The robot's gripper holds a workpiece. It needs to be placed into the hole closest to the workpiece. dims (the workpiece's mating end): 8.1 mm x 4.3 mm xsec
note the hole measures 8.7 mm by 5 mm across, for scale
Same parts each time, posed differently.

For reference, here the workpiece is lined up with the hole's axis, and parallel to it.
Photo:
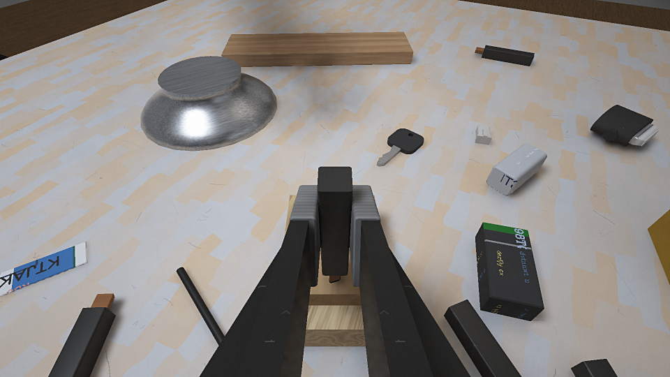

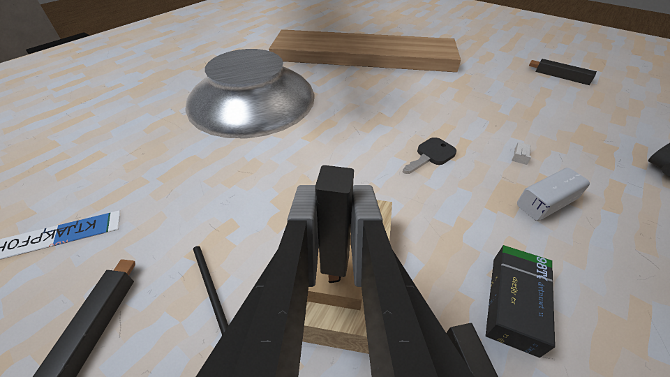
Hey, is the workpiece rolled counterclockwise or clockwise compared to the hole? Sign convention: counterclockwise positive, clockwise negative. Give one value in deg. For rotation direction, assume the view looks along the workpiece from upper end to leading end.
0

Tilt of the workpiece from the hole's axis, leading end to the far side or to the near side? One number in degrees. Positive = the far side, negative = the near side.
0

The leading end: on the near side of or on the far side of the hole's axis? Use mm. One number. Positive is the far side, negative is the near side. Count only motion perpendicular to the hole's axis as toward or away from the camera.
+0.1
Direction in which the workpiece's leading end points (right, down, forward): [0.00, 0.69, 0.72]
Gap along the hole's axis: 0.5 mm

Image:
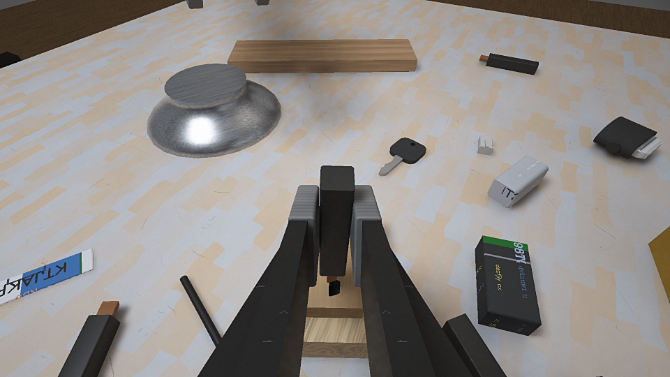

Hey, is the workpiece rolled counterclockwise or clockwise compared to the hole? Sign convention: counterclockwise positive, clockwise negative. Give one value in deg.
+1

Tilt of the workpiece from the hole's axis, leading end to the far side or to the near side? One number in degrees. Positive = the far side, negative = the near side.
-1

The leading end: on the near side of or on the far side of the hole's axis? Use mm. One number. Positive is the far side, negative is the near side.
+2.4
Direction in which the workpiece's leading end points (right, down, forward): [-0.04, 0.70, 0.71]
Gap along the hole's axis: 6.6 mm

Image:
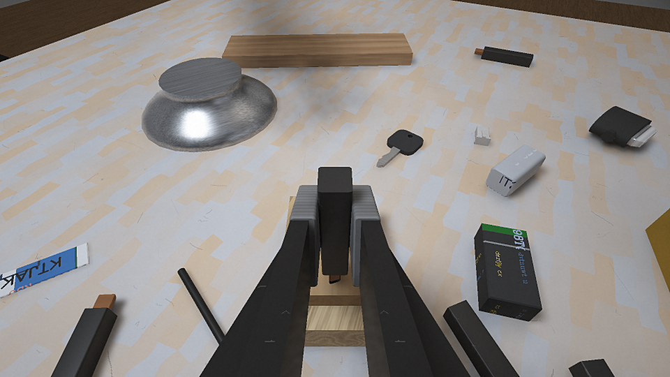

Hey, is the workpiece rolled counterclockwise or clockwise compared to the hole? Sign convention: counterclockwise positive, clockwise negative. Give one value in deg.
0

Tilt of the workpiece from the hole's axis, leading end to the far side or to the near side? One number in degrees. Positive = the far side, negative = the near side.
0

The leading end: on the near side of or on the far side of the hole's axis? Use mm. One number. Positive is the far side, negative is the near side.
-0.1
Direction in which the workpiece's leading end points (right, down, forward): [0.00, 0.69, 0.73]
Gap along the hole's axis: 1.6 mm
